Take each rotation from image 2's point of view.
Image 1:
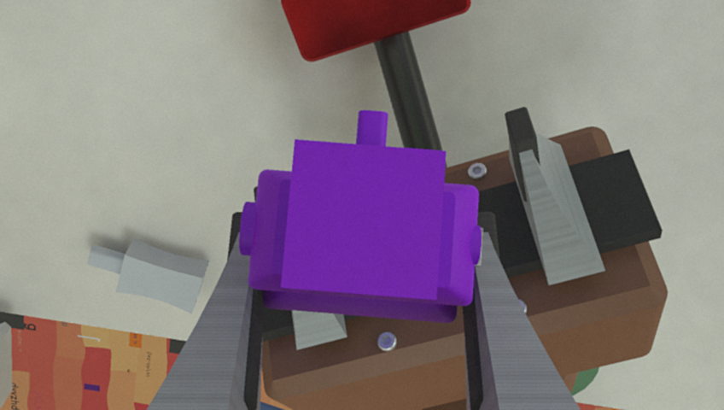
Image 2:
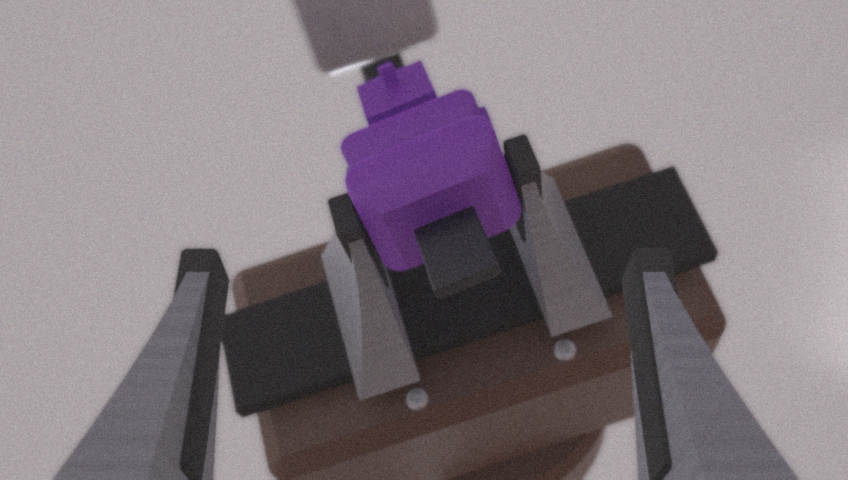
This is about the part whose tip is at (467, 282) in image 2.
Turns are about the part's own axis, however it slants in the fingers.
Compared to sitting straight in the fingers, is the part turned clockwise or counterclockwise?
Counterclockwise

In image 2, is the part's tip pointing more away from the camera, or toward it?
Toward

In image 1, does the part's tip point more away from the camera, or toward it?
Away

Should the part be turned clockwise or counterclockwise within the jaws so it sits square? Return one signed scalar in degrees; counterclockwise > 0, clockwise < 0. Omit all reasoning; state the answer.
-5
